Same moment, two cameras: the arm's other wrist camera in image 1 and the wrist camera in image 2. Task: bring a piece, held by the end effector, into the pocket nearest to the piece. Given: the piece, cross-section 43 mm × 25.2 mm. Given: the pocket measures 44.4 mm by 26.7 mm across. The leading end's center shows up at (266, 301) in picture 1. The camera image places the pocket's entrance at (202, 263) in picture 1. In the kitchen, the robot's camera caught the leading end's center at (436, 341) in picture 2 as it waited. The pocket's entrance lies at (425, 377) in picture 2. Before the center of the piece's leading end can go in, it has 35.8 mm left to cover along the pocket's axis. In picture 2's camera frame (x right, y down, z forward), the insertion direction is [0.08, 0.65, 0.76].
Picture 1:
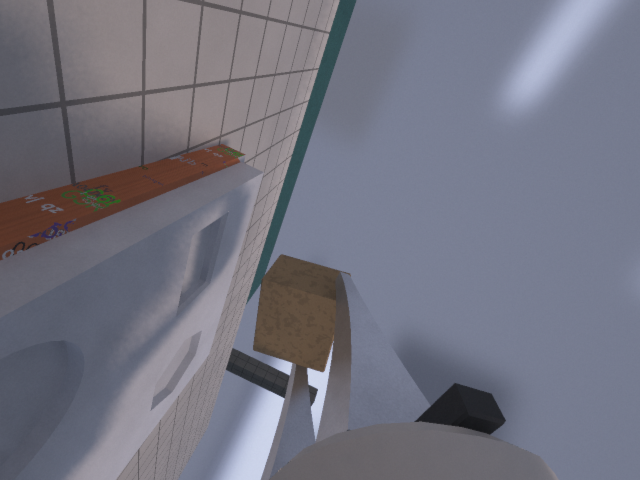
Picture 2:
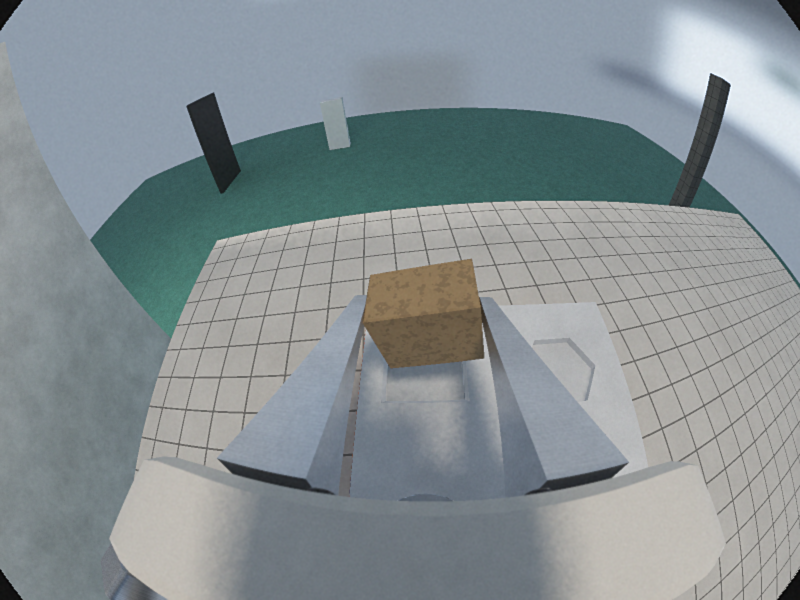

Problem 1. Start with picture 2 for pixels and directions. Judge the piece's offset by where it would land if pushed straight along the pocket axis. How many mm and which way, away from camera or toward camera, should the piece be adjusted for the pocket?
2 mm toward the camera.
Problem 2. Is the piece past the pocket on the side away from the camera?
Yes
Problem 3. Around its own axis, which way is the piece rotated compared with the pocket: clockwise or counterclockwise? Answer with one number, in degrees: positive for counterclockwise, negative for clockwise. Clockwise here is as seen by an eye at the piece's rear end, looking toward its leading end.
-1
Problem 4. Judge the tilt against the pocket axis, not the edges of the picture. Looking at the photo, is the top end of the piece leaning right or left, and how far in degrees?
Left, 11°
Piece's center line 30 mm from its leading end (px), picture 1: (323, 318)
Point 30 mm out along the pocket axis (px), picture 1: (257, 290)
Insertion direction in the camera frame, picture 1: [-0.90, -0.43, 0.02]
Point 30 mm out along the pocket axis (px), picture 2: (424, 351)
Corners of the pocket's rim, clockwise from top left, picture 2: (387, 358), (462, 356), (465, 398), (384, 399)
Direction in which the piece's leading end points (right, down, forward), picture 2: [0.26, 0.64, 0.72]
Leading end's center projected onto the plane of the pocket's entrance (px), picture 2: (434, 374)
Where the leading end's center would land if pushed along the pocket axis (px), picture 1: (202, 270)
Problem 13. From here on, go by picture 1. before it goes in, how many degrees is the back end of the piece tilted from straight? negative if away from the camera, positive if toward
+7°
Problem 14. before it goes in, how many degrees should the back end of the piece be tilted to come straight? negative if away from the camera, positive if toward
-7°
